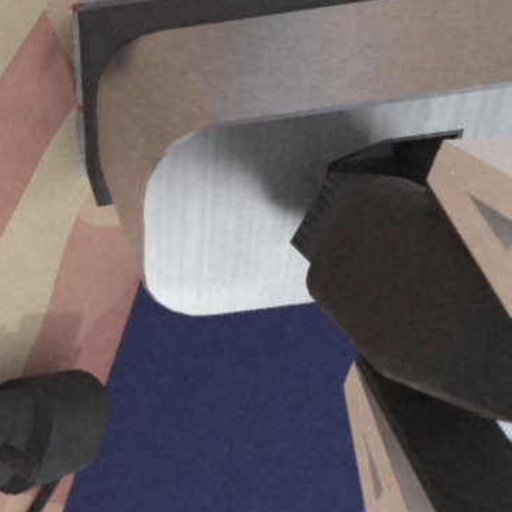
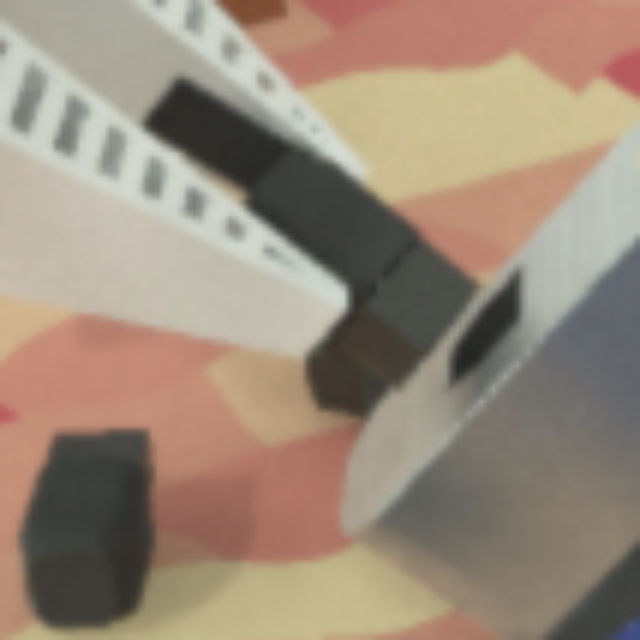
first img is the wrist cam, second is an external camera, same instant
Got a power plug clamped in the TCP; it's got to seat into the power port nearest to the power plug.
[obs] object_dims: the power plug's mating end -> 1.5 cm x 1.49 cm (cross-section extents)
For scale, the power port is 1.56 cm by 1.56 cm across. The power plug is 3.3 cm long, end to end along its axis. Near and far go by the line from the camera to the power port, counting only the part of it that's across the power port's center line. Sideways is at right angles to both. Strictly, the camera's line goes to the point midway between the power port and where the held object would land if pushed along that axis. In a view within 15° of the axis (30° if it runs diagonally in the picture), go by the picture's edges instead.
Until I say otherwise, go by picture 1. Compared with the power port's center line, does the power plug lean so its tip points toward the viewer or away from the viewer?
away

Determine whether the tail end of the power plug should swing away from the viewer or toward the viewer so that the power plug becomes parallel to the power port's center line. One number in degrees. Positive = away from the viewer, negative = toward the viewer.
+17

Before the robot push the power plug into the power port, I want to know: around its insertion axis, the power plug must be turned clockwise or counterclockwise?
Counterclockwise

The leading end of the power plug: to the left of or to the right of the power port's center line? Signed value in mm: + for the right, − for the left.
-5.4

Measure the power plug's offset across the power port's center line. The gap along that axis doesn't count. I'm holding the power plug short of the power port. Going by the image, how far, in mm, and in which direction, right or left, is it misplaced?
5.4 mm, left

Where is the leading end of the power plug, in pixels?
[360, 229]

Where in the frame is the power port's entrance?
[385, 191]

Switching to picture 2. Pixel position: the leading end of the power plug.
[436, 344]

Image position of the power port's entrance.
[485, 330]

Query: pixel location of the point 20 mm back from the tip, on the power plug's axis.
[326, 255]

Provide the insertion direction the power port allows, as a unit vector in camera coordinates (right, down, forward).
[0.74, 0.58, 0.32]

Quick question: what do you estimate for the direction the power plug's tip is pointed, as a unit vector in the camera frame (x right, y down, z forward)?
[0.78, 0.63, 0.01]

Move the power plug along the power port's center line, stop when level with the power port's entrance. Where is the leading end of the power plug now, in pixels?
[462, 362]

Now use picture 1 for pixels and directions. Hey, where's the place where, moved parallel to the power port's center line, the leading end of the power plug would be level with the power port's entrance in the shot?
[343, 208]
